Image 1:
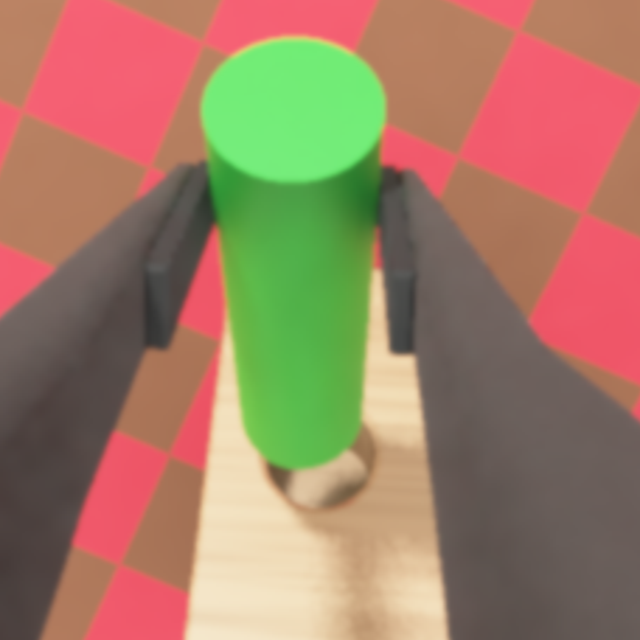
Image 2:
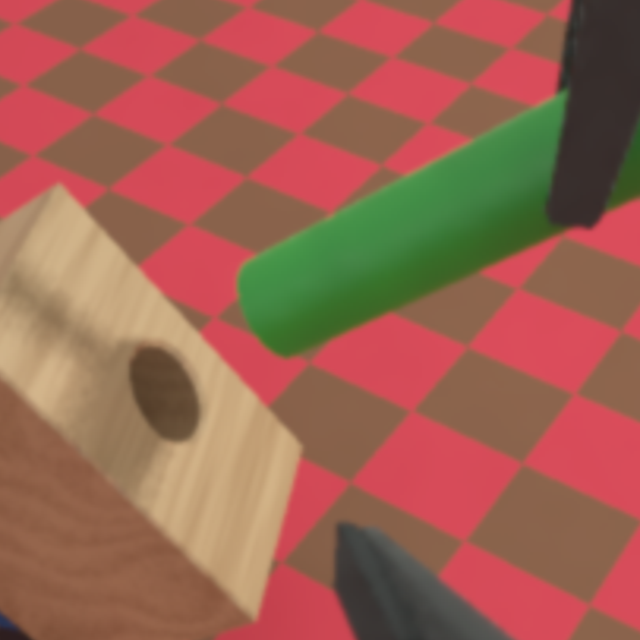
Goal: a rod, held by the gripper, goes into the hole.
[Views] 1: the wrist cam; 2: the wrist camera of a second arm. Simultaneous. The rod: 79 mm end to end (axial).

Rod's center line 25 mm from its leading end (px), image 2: [385, 251]
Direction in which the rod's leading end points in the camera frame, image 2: [-0.72, 0.33, 0.61]
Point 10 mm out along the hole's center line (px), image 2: [207, 373]
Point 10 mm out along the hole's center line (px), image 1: [320, 427]
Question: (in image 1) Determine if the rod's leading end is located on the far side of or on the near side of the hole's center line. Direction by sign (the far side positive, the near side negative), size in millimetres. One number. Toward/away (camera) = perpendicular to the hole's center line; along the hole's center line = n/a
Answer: -4.9
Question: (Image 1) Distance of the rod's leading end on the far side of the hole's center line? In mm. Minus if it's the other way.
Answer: -4.9
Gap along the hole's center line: 29.1 mm
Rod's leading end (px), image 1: [301, 409]
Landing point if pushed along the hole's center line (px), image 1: [303, 476]
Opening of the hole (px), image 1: [320, 450]
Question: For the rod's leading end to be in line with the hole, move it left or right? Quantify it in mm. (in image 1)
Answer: 3.0 mm right
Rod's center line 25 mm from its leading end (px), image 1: [299, 336]
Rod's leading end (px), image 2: [271, 308]
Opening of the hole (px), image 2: [169, 391]
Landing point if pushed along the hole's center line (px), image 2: [156, 365]
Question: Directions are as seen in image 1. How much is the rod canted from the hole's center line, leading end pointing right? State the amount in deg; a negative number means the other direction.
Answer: 0.0
